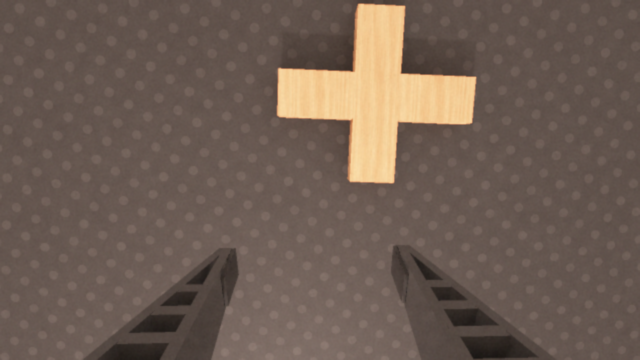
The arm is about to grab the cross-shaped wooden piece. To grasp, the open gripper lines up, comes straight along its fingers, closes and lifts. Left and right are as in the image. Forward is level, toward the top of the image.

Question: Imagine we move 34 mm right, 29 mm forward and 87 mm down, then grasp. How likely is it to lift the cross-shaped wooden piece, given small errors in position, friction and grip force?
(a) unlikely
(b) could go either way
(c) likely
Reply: c

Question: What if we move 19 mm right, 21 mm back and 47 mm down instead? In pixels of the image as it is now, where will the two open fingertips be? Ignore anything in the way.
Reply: (294, 267) and (405, 265)

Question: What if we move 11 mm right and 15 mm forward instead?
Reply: (265, 223) and (421, 221)

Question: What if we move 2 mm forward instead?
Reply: (237, 256) and (391, 253)

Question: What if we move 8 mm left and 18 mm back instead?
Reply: (217, 305) and (369, 302)
